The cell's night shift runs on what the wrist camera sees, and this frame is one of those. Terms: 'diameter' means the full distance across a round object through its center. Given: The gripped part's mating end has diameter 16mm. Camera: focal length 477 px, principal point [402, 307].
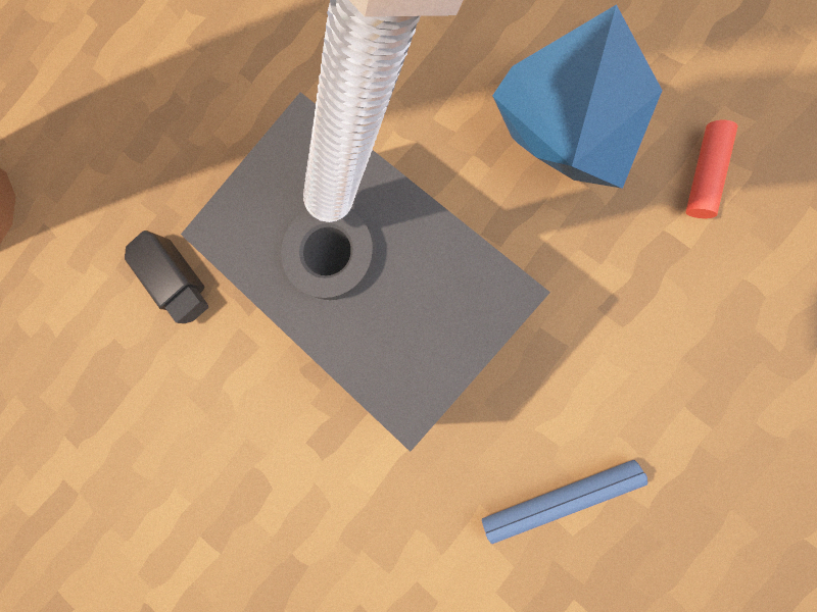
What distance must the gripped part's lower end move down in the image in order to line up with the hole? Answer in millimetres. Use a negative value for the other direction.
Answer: 14.4
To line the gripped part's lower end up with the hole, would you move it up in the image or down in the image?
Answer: down
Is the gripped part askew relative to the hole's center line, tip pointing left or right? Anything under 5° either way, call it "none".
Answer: left
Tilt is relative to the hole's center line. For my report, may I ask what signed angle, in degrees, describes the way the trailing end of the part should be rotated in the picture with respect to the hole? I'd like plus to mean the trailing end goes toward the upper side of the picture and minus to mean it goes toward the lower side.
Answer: -6.8°
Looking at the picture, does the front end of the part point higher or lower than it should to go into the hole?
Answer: lower
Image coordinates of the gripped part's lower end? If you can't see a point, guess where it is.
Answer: [327, 200]
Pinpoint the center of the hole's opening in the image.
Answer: [325, 250]
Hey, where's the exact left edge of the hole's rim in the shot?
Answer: [302, 251]
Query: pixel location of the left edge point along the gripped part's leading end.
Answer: [305, 197]
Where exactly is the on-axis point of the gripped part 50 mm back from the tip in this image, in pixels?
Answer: [350, 106]
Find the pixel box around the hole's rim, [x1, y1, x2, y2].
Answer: [302, 226, 350, 275]
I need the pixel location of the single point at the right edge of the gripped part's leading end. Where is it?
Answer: [349, 203]
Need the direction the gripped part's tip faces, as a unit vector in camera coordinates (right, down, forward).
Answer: [-0.25, 0.22, 0.94]
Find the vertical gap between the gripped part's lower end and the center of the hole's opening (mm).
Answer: 9.8 mm
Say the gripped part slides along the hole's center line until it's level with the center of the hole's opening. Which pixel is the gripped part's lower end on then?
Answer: [336, 209]
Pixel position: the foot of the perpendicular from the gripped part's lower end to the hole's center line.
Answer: [316, 244]
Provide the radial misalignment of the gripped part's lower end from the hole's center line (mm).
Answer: 14.8 mm
